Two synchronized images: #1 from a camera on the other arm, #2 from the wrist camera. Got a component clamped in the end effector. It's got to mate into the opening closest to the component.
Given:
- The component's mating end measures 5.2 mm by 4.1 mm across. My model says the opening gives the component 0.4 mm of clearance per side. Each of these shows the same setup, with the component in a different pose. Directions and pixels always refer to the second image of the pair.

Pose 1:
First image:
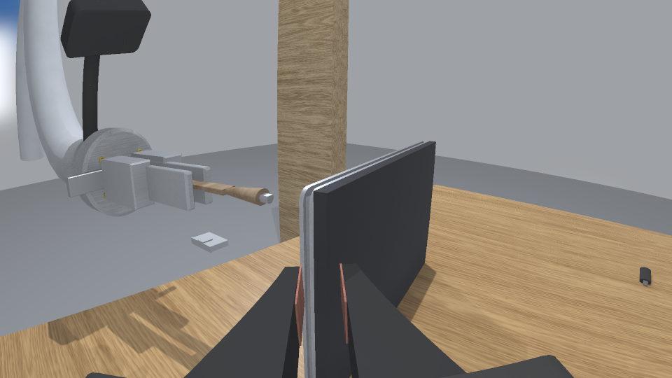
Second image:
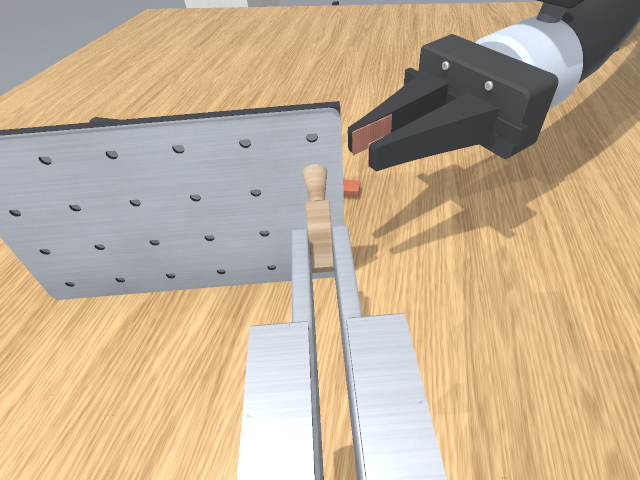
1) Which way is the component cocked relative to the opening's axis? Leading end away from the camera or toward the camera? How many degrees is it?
0.0 degrees
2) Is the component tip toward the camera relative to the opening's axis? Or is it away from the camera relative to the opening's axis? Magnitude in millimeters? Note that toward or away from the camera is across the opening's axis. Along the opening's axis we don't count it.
0 mm
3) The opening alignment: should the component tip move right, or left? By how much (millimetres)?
0 mm

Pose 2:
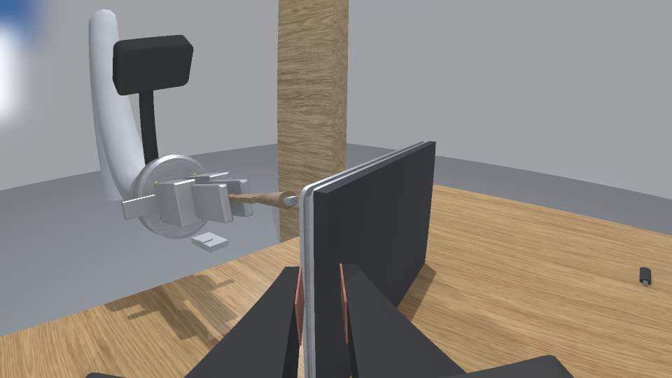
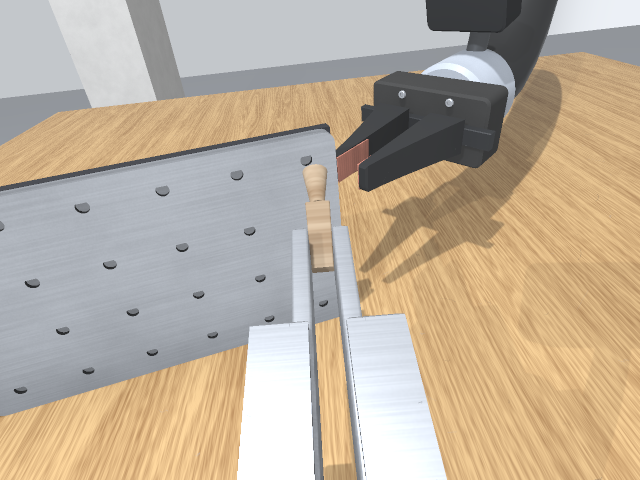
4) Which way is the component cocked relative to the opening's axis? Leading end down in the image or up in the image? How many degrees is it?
11.8 degrees up
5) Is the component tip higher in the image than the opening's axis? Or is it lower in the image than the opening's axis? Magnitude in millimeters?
1 mm higher
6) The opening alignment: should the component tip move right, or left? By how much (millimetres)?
0 mm
